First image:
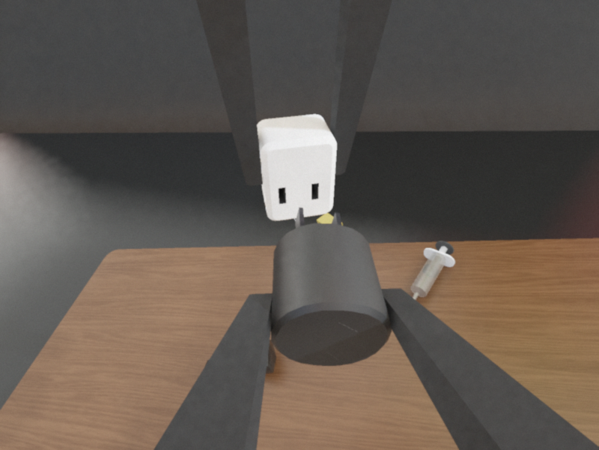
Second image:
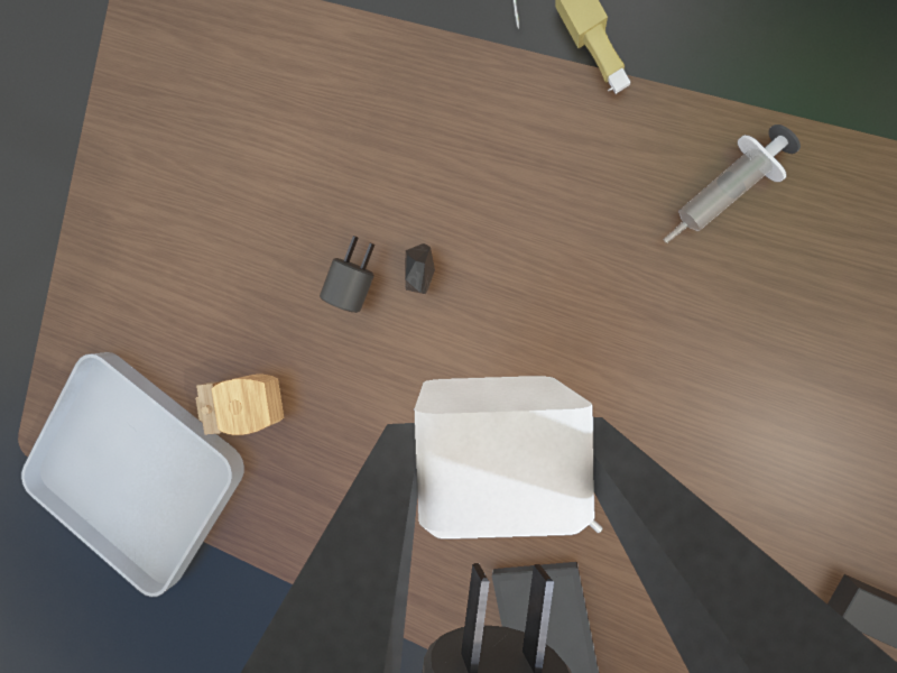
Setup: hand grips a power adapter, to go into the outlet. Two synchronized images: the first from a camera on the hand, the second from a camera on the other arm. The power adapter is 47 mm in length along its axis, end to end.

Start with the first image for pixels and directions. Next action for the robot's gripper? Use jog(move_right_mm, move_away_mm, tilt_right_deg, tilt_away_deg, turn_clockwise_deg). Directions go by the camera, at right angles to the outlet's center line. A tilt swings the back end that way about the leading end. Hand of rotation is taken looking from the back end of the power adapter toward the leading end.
jog(-3.7, 0.2, 8, 4, -13)
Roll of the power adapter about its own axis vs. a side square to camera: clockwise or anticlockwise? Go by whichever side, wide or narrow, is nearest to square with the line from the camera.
Clockwise
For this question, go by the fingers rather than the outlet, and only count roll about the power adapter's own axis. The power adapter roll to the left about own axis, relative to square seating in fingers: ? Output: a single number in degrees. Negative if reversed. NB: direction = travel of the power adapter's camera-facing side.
-12.7
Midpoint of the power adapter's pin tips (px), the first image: (317, 216)
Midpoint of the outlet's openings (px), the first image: (298, 193)
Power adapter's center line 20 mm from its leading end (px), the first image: (322, 258)
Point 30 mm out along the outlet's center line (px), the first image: (316, 250)
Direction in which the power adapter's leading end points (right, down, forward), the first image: [-0.03, -0.65, 0.76]
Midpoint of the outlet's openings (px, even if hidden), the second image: (491, 489)
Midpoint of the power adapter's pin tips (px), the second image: (512, 570)
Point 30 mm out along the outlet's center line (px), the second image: (495, 641)
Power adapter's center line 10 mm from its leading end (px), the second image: (506, 622)
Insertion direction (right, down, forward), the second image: [-0.03, -1.00, -0.06]
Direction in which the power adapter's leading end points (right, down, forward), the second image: [0.12, -0.99, -0.03]
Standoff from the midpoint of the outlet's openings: 15 mm
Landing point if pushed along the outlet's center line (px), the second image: (510, 491)
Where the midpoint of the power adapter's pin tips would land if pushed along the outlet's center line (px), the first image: (307, 190)
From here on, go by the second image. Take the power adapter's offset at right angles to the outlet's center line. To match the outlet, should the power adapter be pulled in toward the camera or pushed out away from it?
Pushed out
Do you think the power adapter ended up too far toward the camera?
Yes
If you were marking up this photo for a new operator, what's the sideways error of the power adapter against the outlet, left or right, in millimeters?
Right, 4 mm
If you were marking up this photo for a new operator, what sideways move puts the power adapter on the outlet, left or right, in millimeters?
Left, 4 mm
